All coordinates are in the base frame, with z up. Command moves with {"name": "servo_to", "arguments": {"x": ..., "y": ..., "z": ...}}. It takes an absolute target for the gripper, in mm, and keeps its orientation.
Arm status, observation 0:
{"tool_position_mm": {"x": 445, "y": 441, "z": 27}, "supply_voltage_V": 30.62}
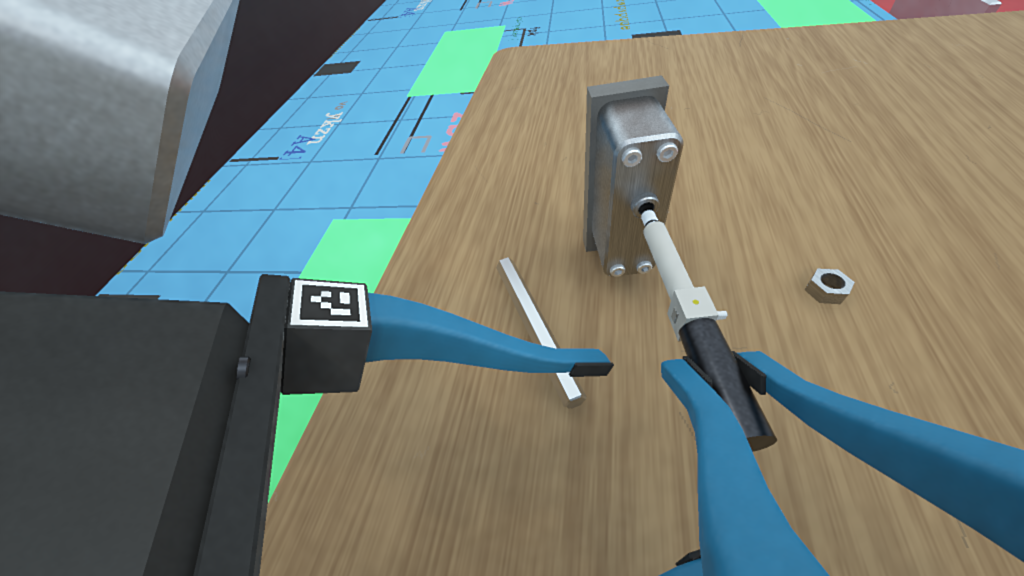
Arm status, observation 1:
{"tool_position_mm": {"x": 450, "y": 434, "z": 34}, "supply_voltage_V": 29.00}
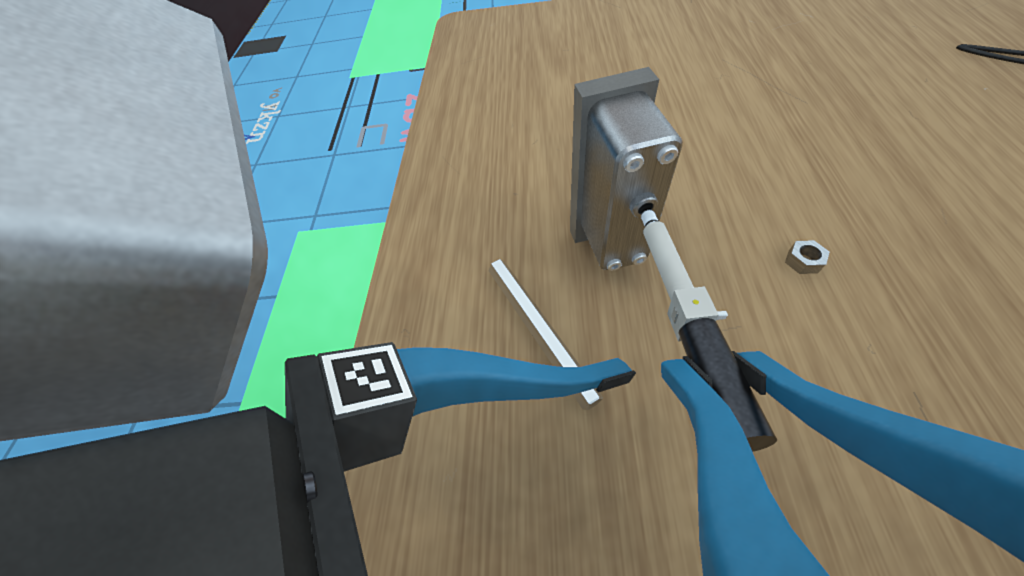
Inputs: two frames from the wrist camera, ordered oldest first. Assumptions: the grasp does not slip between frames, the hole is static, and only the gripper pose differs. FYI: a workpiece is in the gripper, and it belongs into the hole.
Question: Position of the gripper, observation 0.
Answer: {"x": 445, "y": 441, "z": 27}
